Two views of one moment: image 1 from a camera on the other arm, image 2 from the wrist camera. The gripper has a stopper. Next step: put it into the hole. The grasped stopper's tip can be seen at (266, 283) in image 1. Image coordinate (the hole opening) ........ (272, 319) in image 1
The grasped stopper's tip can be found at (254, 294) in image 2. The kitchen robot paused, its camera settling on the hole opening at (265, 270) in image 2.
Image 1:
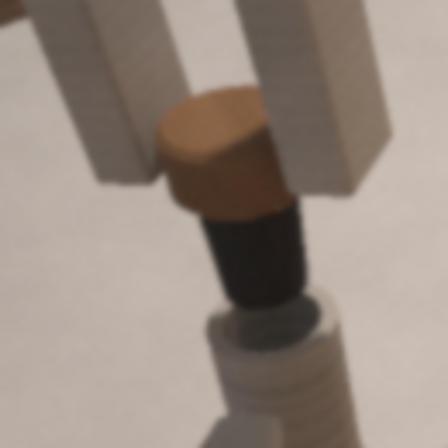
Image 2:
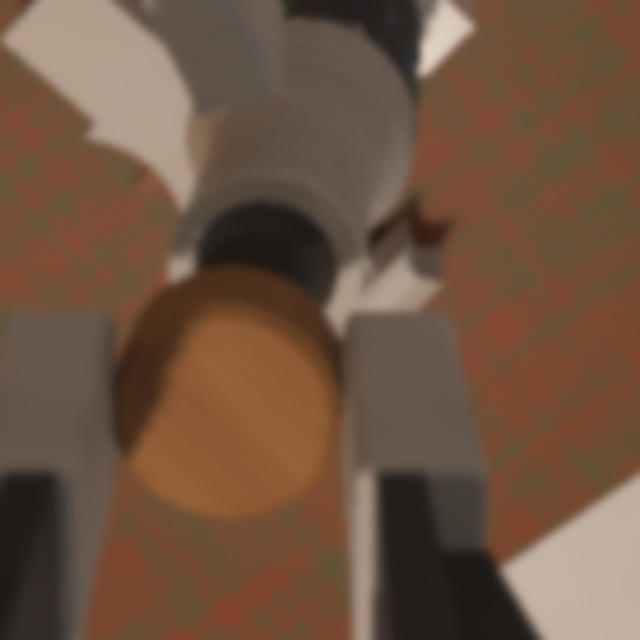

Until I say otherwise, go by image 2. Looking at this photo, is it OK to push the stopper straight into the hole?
Yes. It's lined up and straight, so slide it straight in.
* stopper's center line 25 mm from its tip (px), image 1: (234, 136)
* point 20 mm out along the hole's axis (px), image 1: (247, 210)
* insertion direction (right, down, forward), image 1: [0.06, 0.77, 0.63]
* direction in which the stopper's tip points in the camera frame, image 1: [0.06, 0.78, 0.63]
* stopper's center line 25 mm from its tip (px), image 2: (226, 401)
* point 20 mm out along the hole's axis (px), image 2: (244, 346)
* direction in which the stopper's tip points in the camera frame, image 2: [0.08, -0.30, 0.95]
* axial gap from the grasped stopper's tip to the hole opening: 7 mm
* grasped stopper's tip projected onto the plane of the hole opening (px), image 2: (261, 270)
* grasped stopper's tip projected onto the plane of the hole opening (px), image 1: (274, 319)
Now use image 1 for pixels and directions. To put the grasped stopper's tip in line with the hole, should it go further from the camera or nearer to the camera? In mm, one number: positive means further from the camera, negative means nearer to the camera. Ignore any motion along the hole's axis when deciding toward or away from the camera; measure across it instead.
0
